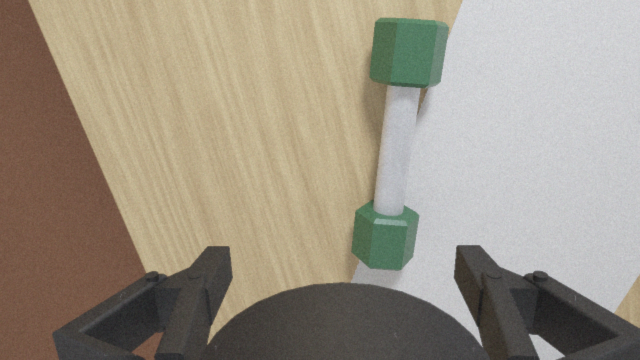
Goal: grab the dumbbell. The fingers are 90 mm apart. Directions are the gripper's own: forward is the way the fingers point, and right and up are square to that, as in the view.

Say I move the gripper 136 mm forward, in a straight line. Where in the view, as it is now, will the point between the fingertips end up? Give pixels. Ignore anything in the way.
(340, 164)

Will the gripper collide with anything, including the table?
No.
